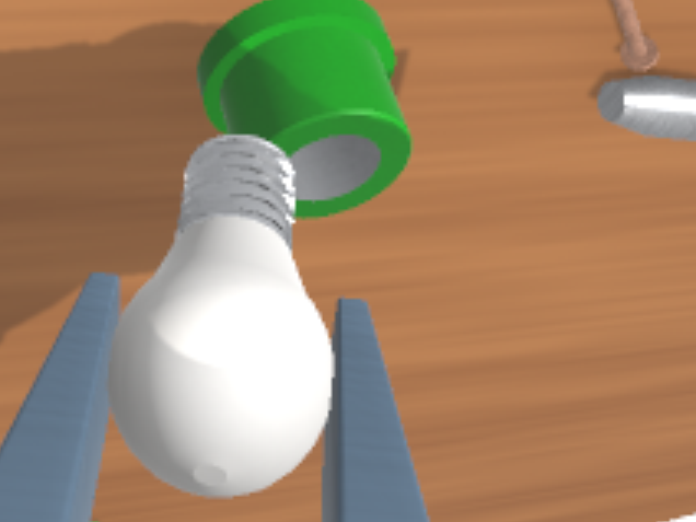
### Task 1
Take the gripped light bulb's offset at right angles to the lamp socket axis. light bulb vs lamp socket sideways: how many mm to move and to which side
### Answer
9.5 mm, right

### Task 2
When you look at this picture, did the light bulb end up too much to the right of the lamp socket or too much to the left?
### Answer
left

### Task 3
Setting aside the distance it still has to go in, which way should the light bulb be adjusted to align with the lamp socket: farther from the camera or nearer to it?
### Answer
Farther

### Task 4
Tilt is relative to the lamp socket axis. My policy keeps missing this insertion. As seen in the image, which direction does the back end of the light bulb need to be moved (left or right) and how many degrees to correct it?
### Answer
Right, 15 degrees

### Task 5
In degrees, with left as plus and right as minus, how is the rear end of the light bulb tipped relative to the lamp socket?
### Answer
+15°

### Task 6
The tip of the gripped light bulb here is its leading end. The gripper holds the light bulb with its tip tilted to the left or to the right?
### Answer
The tip is tilted to the right.

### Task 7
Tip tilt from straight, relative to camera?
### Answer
14° away from the camera.

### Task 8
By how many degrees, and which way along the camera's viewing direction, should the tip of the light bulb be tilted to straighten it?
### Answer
14° toward the camera

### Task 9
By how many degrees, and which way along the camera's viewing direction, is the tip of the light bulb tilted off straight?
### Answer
14° away from the camera
